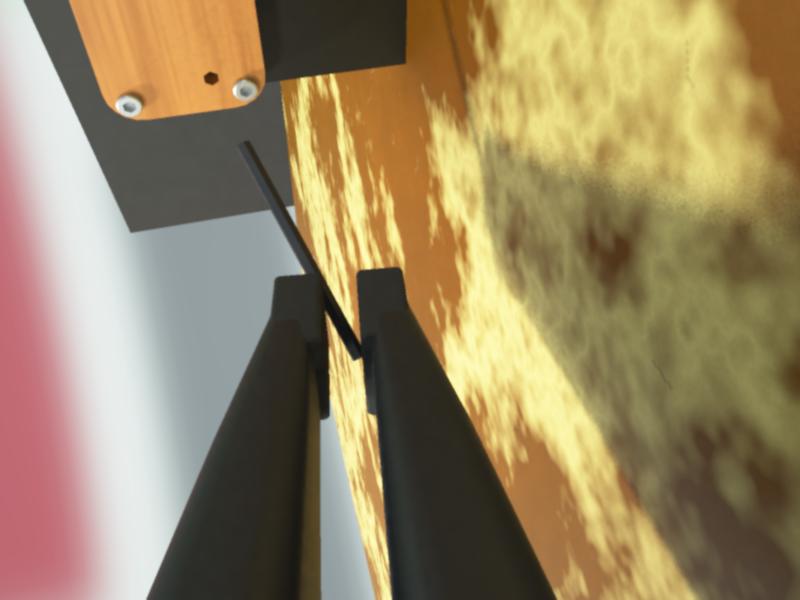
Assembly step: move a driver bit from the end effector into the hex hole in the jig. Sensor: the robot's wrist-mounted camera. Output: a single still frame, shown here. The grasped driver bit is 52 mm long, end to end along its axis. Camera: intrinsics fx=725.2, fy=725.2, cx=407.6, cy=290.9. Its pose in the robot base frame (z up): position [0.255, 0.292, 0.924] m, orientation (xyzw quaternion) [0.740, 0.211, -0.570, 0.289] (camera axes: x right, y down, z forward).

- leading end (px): (242, 144)
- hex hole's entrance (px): (211, 78)
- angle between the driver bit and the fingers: 53°
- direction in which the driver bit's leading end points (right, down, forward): [-0.49, -0.87, 0.10]
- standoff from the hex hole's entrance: 34.7 mm
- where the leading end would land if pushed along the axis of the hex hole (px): (225, 57)
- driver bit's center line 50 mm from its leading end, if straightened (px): (278, 321)
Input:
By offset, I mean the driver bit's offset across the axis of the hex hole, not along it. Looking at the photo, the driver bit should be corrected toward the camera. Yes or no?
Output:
No
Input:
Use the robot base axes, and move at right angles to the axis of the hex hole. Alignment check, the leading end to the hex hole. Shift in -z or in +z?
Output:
+z
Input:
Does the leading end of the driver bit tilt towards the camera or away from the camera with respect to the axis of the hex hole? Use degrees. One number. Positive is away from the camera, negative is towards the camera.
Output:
-30
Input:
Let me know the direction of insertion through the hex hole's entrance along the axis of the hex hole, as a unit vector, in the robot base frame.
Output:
[-0.99, 0.14, 0.00]
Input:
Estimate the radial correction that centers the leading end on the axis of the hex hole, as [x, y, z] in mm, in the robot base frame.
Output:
[-0.7, -5.1, 4.5]
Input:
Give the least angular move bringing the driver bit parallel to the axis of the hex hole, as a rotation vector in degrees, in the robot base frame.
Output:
[-2, -17, 29]
